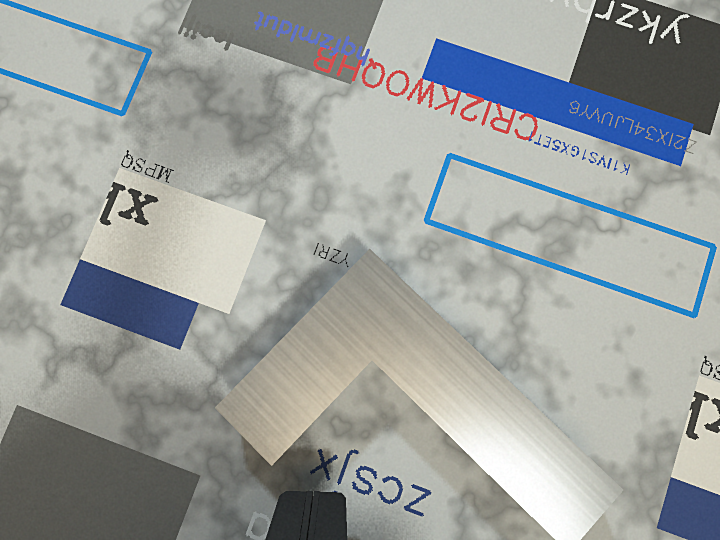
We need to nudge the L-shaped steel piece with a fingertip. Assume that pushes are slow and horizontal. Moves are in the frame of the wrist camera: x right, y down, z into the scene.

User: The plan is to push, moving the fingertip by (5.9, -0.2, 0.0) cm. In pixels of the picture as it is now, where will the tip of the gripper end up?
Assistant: (581, 488)

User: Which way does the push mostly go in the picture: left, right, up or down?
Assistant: right

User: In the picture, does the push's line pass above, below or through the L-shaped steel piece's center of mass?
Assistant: Below it

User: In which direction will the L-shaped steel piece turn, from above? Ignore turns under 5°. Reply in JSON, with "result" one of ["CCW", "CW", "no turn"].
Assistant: {"result": "CCW"}
